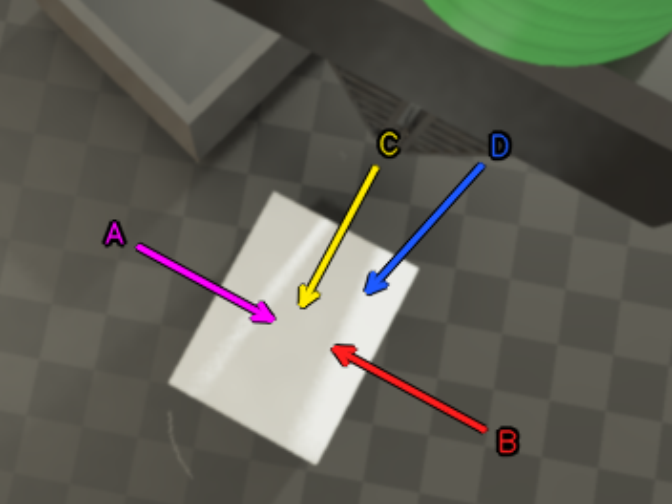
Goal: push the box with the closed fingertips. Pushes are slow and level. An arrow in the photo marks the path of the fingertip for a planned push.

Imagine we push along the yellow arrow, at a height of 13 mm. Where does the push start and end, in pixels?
From (375, 168) to (302, 304)

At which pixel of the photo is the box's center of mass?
(291, 326)

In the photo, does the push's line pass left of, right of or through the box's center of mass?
Through it

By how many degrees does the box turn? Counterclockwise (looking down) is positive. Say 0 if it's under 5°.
0
